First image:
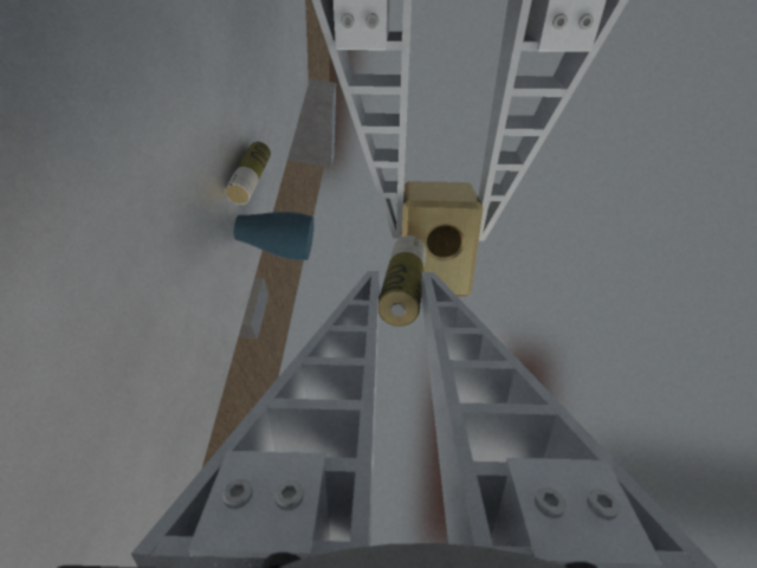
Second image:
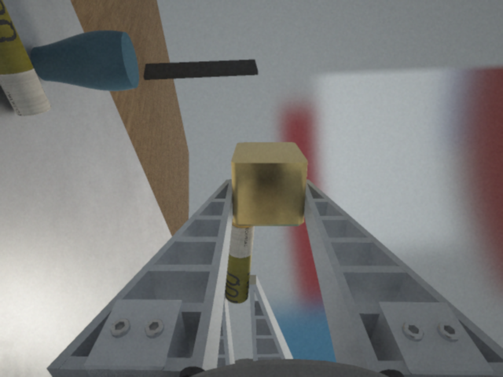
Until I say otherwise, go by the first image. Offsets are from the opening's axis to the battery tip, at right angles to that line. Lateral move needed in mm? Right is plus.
16 mm
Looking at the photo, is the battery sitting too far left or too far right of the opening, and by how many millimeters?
Too far left, 16 mm
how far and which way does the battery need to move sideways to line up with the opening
16 mm right
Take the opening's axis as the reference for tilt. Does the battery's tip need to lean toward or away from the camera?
It needs to lean toward the camera.
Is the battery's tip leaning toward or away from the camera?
It's leaning away from the camera.
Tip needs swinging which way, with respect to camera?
Toward the camera.
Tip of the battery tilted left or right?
Right
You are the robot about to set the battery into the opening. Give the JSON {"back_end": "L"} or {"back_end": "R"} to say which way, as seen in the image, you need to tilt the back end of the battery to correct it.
{"back_end": "R"}
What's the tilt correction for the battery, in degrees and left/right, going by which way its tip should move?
4° left
